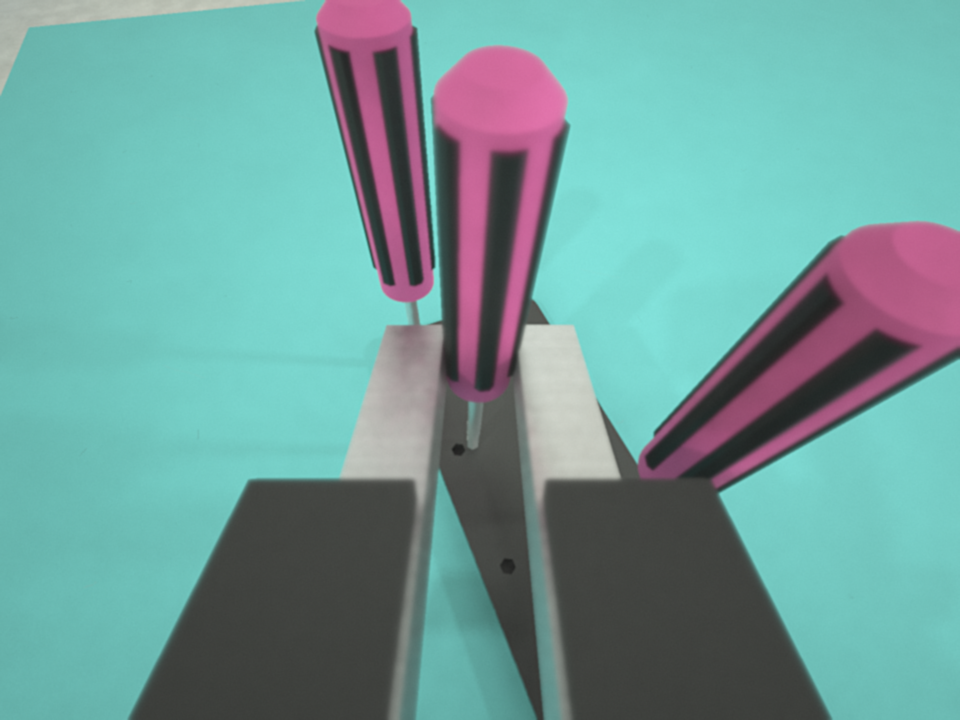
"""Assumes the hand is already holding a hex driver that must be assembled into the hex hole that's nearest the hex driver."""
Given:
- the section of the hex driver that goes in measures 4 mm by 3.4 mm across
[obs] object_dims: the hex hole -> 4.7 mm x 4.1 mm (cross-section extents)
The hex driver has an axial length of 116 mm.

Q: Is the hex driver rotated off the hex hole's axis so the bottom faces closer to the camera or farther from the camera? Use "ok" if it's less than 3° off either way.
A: ok

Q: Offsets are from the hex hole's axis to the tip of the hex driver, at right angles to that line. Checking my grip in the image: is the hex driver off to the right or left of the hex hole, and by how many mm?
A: Right, 5 mm

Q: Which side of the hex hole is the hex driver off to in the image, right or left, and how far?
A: Right, 5 mm

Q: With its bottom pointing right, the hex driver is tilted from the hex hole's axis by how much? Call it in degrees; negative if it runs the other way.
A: -1

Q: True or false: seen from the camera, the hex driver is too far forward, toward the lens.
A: False

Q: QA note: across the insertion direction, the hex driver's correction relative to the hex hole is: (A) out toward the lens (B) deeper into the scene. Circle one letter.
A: A

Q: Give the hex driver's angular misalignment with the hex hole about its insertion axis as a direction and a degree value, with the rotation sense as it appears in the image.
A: clockwise 23 deg

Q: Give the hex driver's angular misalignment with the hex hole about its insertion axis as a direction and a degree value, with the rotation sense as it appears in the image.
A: clockwise 23 deg

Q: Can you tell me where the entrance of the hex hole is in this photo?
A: (458, 449)

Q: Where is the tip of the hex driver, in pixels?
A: (472, 444)

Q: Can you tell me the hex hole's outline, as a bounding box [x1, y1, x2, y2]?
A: [451, 443, 465, 455]

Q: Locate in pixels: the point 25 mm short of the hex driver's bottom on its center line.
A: (475, 412)

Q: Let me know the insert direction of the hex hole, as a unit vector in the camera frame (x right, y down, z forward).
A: [-0.03, 0.52, 0.85]

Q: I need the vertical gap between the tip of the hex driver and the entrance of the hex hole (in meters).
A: 0.001

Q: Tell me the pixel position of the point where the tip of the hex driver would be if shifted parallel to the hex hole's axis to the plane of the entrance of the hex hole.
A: (472, 445)
